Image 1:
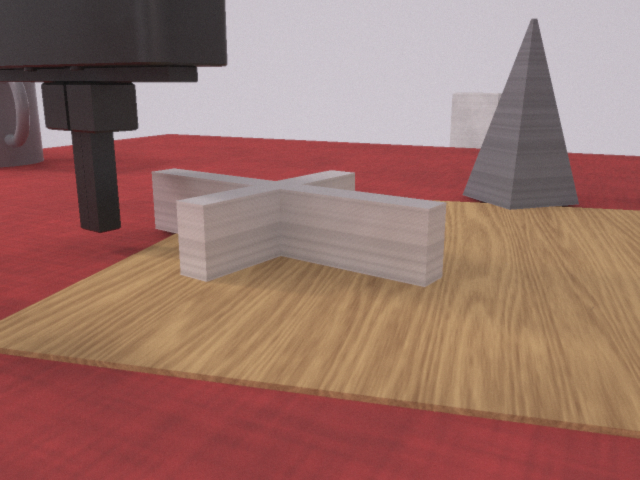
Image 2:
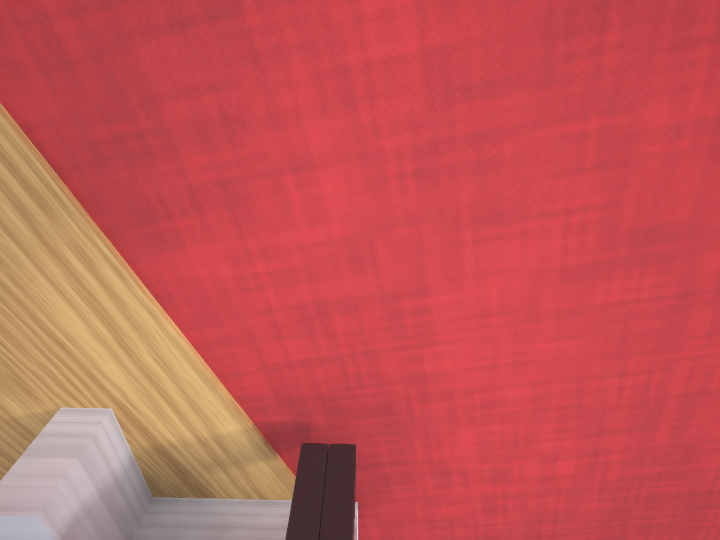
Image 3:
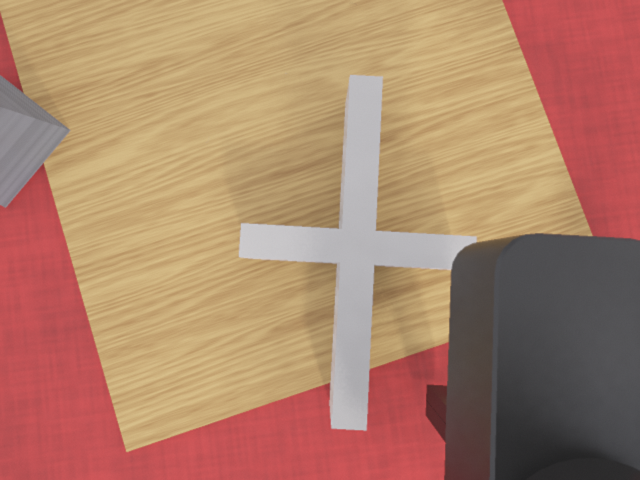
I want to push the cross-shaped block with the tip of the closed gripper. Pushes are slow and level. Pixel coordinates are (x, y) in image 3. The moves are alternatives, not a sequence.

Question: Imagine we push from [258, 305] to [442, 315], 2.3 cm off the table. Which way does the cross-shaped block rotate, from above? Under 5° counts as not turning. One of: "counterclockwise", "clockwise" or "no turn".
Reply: counterclockwise

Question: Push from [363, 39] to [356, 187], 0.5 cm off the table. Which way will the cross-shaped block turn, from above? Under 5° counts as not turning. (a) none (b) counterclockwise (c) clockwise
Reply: a

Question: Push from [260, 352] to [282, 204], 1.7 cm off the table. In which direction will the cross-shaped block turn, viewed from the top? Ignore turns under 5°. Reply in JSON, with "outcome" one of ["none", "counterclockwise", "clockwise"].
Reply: {"outcome": "clockwise"}

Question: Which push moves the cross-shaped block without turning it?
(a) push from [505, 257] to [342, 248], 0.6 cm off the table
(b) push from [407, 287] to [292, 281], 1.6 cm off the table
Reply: (a)

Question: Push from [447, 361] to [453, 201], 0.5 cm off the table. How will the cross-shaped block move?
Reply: It slides, and turns counterclockwise by about 30° (seen from above).

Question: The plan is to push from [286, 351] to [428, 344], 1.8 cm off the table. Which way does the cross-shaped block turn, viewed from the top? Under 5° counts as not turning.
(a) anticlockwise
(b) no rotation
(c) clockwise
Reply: a

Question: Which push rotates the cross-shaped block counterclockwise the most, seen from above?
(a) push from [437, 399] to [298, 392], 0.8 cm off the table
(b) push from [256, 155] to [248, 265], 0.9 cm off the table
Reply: (b)

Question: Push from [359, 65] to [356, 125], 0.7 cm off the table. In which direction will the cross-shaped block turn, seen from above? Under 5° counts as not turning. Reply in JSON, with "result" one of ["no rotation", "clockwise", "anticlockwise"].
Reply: {"result": "no rotation"}

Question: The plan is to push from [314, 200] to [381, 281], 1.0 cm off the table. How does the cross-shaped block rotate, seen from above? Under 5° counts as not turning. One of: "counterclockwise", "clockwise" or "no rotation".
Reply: no rotation

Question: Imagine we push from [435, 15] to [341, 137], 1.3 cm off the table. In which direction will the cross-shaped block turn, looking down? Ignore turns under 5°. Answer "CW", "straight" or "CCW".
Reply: CCW

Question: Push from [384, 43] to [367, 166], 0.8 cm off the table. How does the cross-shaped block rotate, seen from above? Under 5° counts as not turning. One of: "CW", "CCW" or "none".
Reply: none

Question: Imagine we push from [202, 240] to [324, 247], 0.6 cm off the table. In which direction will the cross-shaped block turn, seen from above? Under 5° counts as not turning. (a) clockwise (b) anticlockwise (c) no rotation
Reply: c

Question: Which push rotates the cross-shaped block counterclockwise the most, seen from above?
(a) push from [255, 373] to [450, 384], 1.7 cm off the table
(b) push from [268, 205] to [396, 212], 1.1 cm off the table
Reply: (a)
